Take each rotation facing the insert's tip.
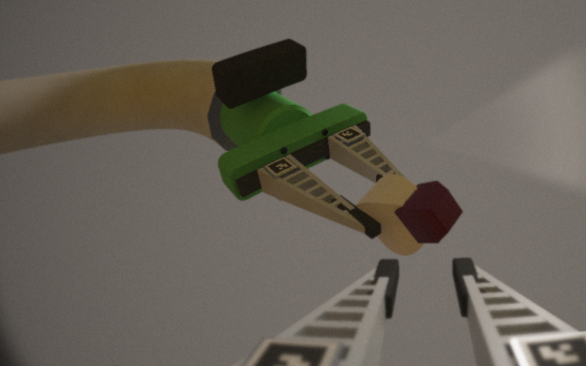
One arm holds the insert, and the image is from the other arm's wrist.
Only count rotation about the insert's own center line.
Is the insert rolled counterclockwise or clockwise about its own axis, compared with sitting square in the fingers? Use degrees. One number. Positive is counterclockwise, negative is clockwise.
+15.1

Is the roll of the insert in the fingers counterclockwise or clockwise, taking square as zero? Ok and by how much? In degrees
Counterclockwise, 15.1 deg
